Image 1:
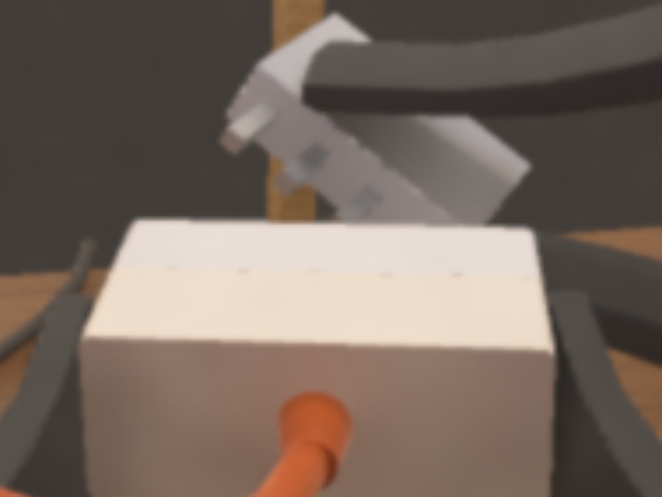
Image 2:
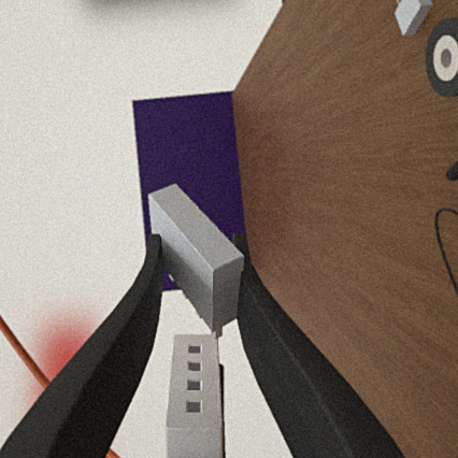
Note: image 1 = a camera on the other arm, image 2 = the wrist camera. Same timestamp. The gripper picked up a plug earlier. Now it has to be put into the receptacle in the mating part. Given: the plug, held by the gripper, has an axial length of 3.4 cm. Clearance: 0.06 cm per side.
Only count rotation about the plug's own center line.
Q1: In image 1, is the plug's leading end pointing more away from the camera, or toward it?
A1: toward
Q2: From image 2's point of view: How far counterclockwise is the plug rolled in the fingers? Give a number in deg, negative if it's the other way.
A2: +32
